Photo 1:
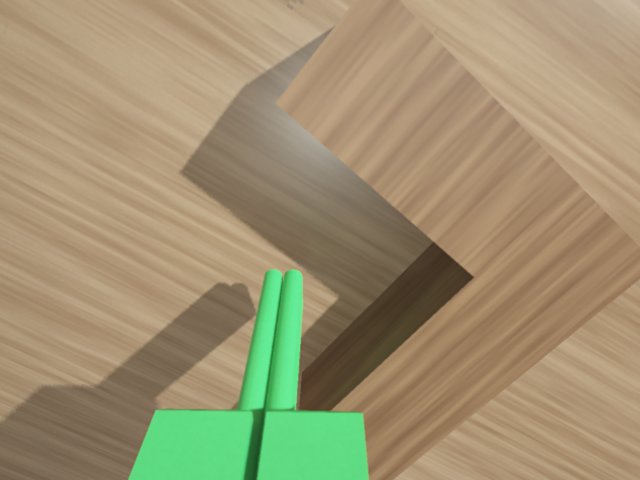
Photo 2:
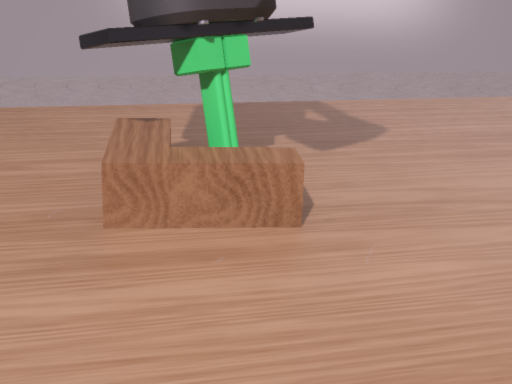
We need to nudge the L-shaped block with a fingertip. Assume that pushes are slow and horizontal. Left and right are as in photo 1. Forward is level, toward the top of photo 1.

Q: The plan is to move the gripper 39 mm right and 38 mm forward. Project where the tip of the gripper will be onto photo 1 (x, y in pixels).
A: [460, 130]

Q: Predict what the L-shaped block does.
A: It slides, and turns clockwise by about 30° (seen from above).

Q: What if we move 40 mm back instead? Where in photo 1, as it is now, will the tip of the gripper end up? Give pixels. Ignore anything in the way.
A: [288, 420]

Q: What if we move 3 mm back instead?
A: [284, 299]

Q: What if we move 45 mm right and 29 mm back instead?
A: [454, 387]

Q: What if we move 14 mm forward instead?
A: [282, 236]
